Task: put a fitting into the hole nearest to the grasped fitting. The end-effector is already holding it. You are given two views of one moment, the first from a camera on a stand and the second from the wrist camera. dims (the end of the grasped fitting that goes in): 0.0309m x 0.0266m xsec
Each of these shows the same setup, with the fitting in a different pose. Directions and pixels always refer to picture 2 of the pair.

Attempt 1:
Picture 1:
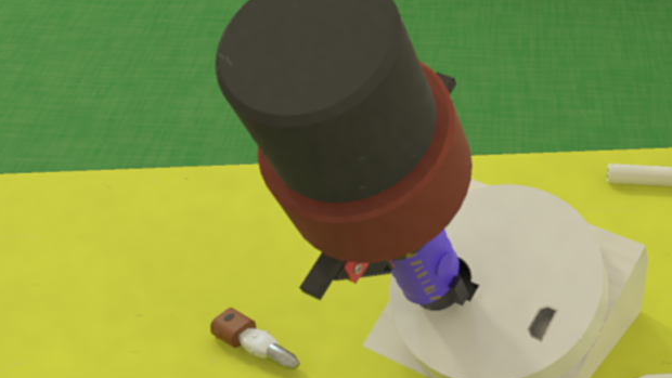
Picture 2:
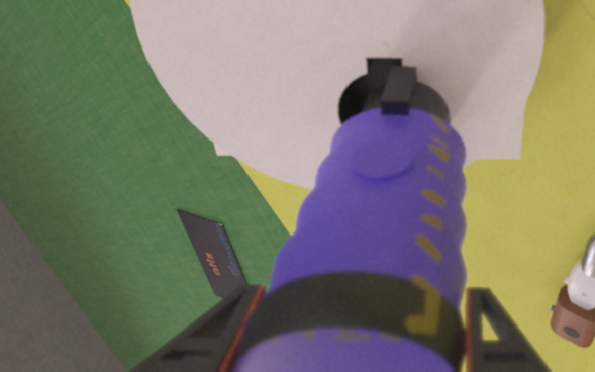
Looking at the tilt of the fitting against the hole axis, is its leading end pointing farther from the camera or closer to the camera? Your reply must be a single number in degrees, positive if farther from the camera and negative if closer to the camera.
1
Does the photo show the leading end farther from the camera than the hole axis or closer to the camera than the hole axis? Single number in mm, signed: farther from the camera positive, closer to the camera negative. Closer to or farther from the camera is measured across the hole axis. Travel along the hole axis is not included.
-1.9
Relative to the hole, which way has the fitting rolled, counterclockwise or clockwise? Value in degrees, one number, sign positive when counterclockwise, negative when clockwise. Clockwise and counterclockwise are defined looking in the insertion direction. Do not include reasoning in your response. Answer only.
0
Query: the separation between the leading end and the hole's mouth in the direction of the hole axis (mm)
1.7 mm

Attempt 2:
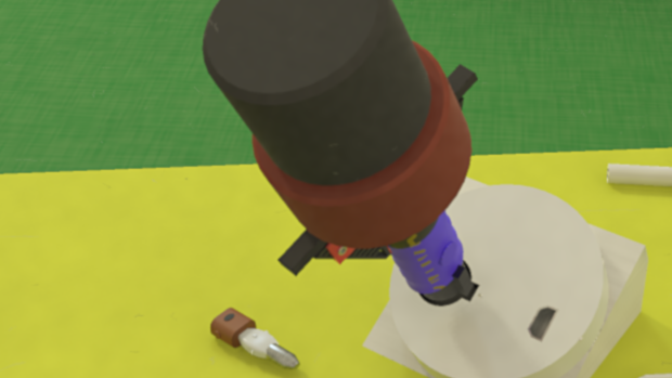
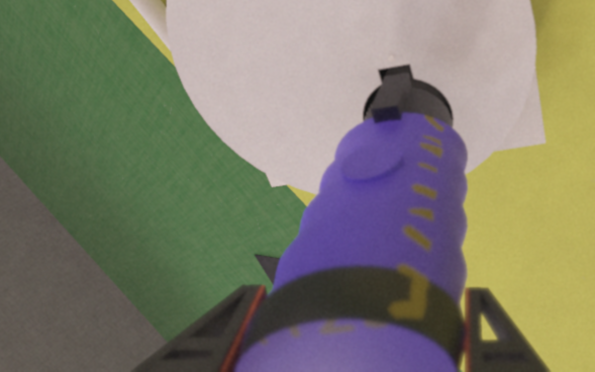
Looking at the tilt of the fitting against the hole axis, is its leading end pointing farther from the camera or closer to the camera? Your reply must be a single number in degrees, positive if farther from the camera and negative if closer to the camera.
1
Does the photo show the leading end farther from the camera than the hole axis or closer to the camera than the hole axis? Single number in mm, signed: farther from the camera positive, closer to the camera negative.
-4.9
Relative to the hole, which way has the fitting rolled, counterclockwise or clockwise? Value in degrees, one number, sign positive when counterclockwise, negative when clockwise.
-1
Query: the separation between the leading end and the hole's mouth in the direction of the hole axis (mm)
11.6 mm
